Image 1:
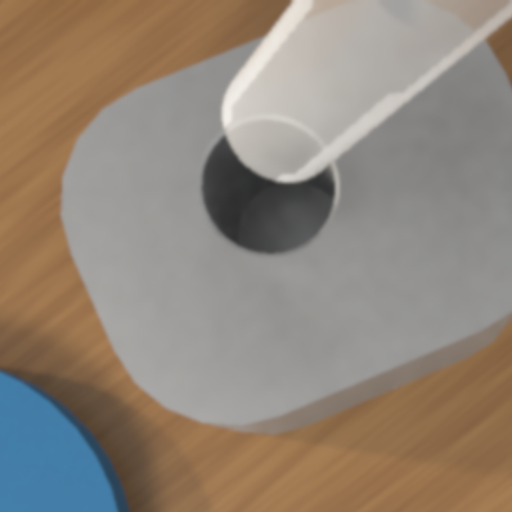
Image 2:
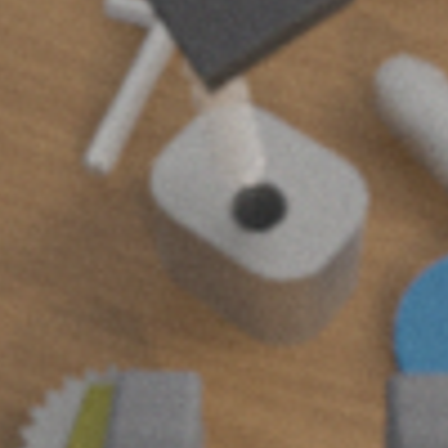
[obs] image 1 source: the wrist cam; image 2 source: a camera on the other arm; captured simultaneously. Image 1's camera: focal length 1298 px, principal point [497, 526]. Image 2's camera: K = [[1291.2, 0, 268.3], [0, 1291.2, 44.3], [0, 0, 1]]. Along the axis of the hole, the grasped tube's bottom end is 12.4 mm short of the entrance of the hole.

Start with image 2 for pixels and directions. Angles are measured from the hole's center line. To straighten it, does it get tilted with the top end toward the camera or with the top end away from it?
Top toward
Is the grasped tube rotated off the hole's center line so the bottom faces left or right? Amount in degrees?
Right, 10°
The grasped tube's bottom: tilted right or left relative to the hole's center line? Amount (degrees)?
Right, 10°
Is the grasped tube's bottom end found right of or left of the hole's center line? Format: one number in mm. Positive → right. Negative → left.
-4
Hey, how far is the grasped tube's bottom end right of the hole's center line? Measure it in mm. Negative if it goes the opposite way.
-4
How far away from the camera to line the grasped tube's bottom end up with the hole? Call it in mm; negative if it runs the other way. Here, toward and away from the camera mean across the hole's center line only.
-1
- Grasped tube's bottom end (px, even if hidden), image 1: [279, 124]
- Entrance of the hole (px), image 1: [268, 185]
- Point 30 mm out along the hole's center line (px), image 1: [226, 99]
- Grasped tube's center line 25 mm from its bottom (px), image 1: [370, 31]
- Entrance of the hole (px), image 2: [258, 205]
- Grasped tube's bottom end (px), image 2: [240, 172]
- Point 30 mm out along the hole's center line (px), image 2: [257, 126]
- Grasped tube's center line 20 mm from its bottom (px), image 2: [221, 97]
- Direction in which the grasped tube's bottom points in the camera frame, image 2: [0.19, 0.82, 0.54]
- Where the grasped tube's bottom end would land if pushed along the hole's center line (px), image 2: [242, 203]
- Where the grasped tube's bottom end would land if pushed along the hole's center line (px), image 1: [292, 157]
